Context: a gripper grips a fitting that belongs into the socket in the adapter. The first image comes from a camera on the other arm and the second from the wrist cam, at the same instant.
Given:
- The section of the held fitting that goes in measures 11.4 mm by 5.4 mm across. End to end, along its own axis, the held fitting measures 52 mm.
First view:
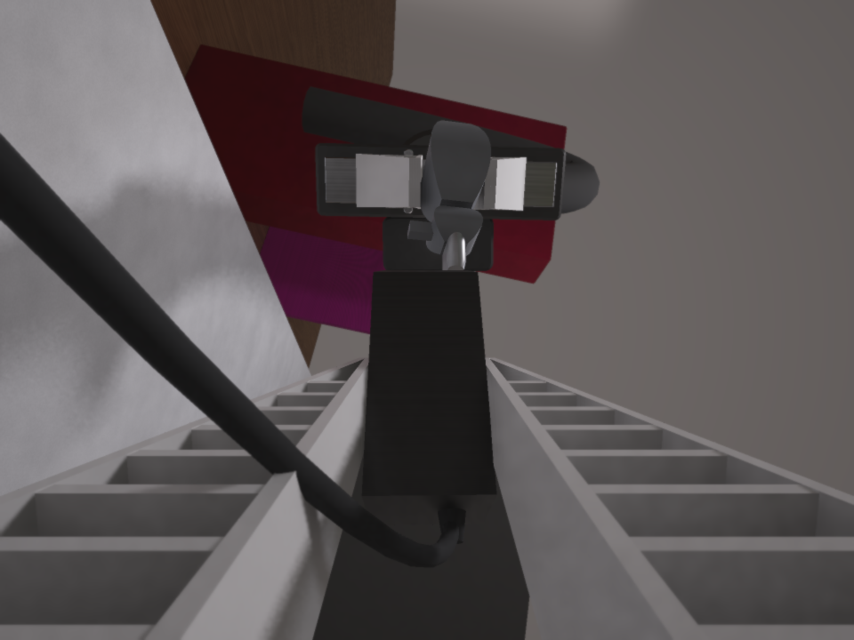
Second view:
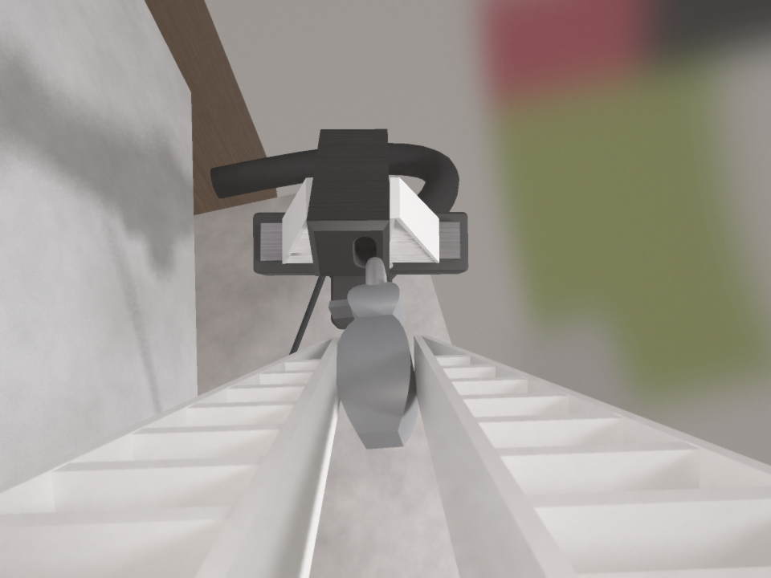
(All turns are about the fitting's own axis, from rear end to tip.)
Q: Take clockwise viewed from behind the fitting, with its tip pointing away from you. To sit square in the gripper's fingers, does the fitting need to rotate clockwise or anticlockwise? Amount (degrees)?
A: clockwise, 8 degrees
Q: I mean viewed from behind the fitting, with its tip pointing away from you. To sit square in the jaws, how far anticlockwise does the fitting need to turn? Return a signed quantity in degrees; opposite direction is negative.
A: -8
